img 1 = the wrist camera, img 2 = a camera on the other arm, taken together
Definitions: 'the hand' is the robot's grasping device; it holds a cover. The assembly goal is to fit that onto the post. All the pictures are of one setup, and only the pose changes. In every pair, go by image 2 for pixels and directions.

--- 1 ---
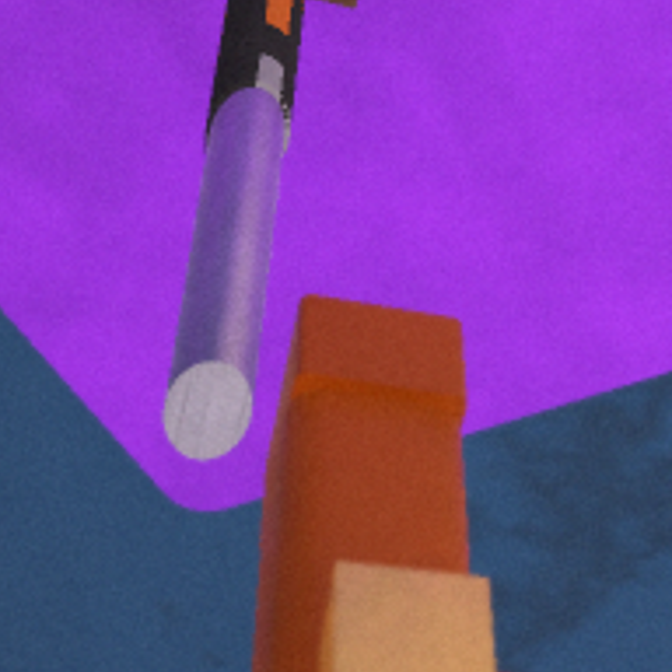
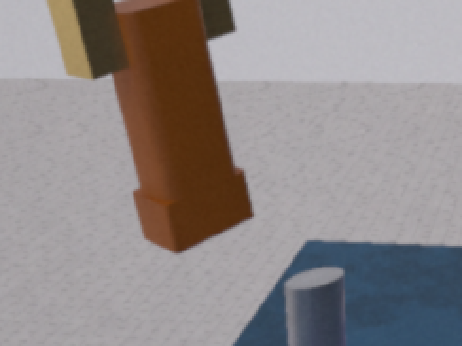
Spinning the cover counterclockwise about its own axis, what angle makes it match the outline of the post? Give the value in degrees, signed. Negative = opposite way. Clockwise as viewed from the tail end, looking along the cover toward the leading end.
-3

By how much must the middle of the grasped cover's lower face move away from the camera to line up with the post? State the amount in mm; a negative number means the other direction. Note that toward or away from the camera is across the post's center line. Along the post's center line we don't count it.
1.4

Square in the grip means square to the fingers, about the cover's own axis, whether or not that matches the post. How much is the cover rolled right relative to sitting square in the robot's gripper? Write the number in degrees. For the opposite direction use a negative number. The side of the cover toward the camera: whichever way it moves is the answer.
-3

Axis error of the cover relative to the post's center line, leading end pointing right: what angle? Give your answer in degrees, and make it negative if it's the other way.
7

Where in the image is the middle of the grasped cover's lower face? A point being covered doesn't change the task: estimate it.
x=199, y=228

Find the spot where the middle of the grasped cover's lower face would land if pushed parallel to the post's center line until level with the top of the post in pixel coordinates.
x=204, y=290

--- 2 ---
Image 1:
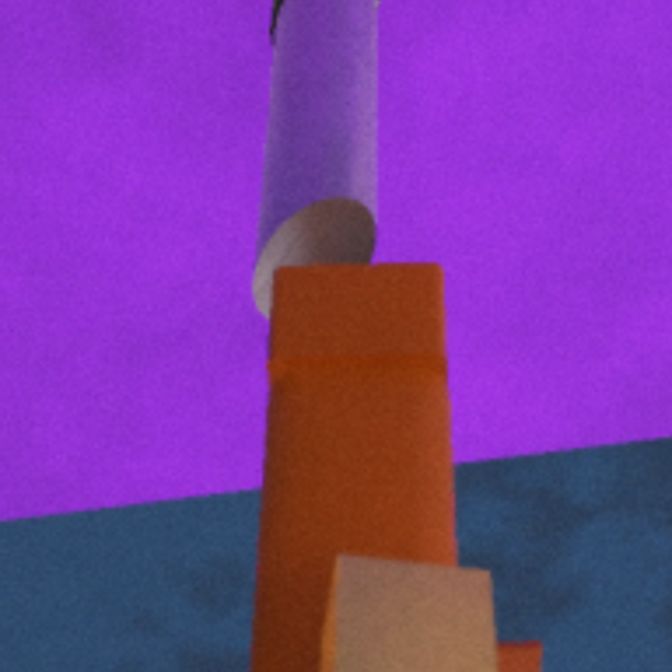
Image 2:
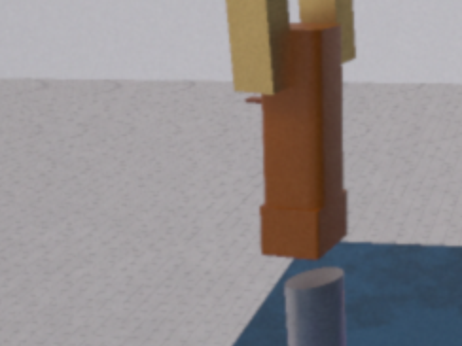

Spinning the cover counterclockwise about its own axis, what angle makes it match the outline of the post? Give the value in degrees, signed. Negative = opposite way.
-34

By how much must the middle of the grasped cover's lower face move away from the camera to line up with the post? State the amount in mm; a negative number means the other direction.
-8.3

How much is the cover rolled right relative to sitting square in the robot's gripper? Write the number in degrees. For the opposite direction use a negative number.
10

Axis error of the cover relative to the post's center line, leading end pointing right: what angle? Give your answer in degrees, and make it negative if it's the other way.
-2

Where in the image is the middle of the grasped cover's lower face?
x=305, y=244

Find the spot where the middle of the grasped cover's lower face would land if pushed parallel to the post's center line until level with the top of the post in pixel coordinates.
x=306, y=266

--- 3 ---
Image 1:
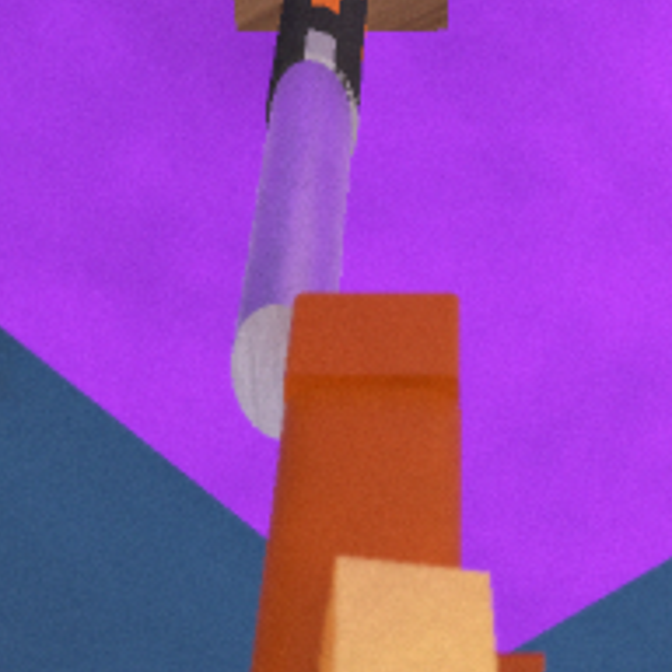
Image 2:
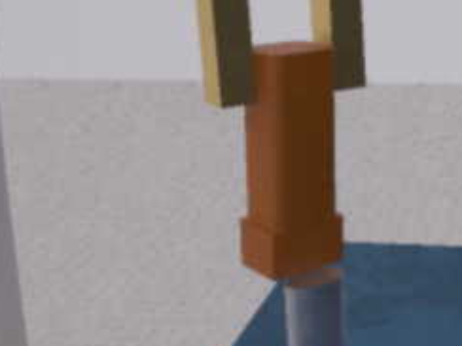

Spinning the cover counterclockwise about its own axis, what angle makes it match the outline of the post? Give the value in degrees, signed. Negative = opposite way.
-1

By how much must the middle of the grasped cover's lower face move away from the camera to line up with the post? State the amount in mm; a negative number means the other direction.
-9.1

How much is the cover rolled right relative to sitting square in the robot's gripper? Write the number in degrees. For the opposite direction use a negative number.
10

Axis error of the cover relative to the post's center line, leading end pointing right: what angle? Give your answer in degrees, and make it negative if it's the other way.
-2

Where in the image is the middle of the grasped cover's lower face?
x=293, y=262

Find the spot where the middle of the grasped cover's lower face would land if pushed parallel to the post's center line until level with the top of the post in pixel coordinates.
x=293, y=266

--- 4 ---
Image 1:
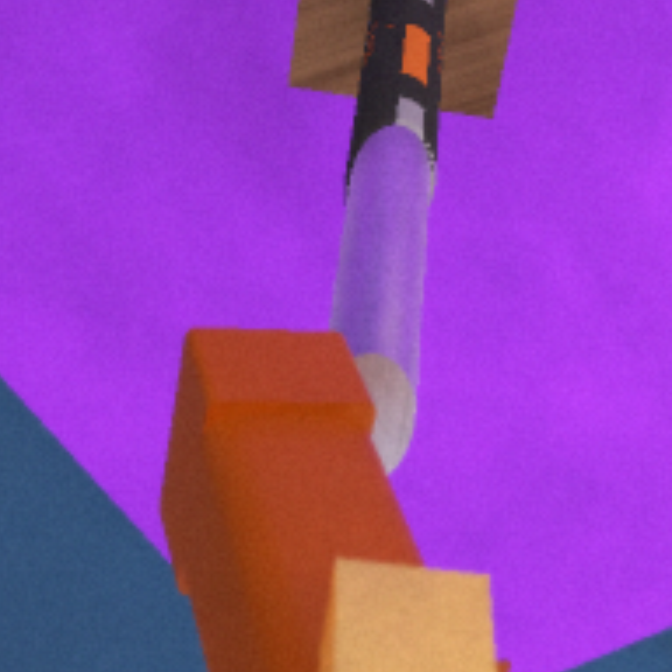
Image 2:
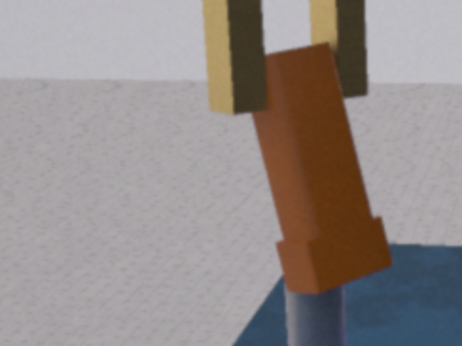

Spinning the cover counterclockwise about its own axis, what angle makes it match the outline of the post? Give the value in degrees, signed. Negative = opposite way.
3

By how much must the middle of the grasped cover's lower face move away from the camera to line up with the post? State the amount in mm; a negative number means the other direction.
10.3

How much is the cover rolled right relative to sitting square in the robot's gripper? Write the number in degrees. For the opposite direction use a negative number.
-4

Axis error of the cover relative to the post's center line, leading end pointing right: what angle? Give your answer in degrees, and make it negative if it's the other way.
11

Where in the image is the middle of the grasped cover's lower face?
x=340, y=278

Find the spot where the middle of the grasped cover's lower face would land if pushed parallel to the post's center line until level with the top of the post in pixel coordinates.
x=341, y=291
